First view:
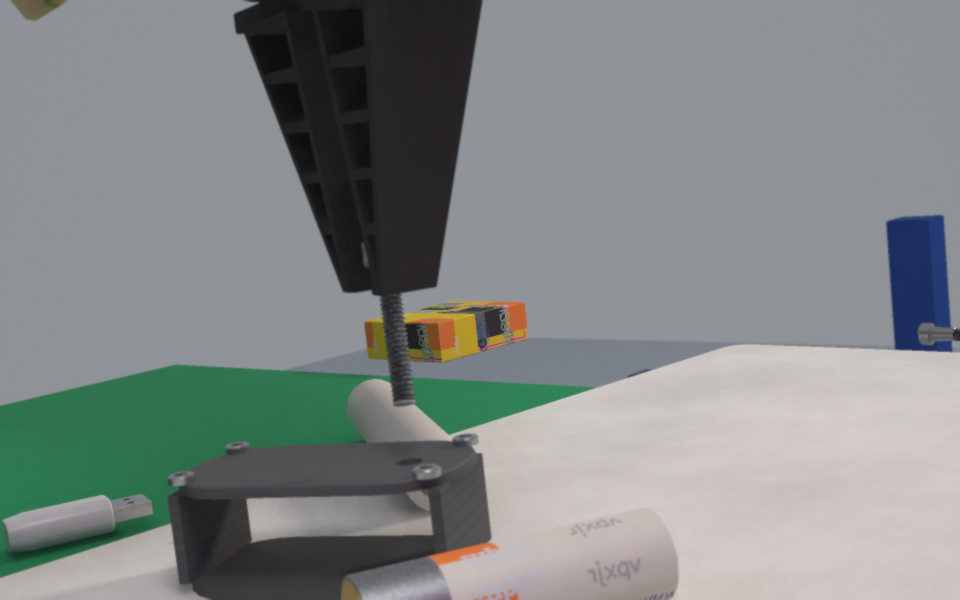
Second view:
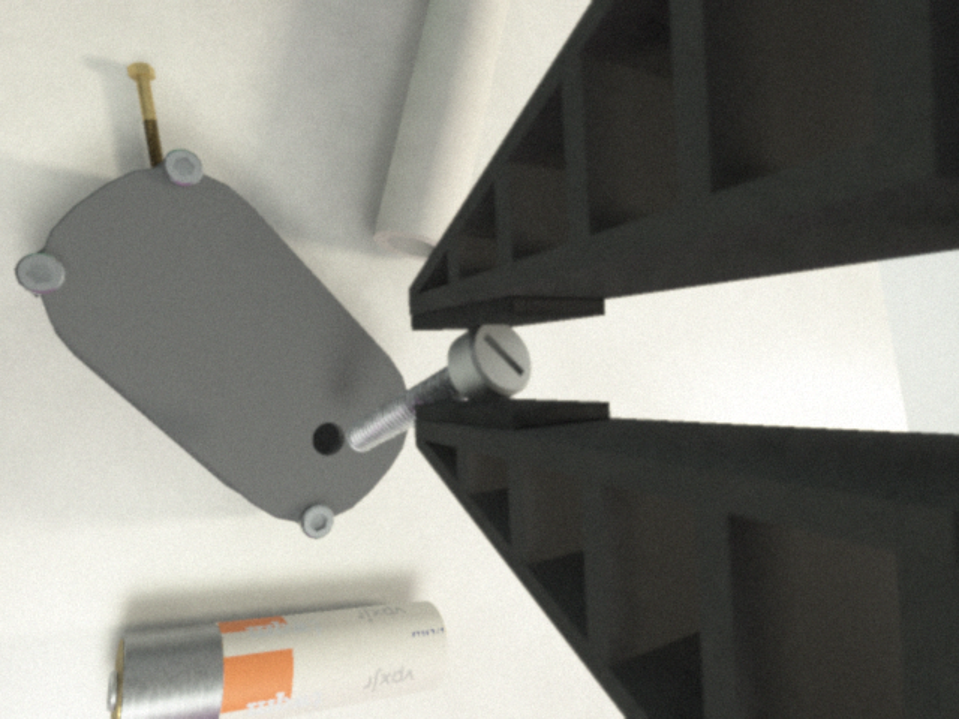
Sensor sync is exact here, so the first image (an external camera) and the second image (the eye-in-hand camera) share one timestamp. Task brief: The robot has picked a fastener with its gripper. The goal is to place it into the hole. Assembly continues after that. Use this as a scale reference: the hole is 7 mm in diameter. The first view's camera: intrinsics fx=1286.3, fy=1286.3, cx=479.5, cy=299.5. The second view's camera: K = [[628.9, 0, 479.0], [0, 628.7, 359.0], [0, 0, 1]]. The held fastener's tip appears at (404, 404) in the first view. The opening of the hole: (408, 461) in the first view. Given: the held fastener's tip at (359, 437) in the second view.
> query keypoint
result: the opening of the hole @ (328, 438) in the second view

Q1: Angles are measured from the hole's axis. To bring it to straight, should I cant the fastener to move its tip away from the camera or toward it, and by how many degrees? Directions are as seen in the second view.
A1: Tip away from the camera, 3°
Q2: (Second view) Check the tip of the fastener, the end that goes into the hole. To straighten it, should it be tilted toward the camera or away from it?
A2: Away from it
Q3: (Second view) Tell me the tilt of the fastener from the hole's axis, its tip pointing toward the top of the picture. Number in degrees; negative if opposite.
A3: -20
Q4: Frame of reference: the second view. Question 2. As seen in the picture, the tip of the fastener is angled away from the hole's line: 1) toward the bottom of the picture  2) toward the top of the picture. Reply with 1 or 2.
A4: 1
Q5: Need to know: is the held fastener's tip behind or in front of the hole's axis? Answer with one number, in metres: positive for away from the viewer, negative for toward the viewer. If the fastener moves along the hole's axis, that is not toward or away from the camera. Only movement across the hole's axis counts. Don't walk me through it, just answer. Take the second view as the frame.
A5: 0.0008
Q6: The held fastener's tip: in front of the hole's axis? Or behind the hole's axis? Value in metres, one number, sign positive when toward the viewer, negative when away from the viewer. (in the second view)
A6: -0.0008
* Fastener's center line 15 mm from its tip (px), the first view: (396, 345)
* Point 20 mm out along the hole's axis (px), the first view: (399, 382)
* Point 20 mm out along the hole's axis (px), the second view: (365, 447)
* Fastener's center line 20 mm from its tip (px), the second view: (416, 404)
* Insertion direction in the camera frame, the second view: [-0.54, 0.03, 0.84]
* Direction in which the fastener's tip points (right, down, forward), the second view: [-0.61, 0.36, 0.71]
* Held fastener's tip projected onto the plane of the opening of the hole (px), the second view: (334, 432)
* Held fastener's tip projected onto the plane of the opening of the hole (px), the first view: (410, 459)
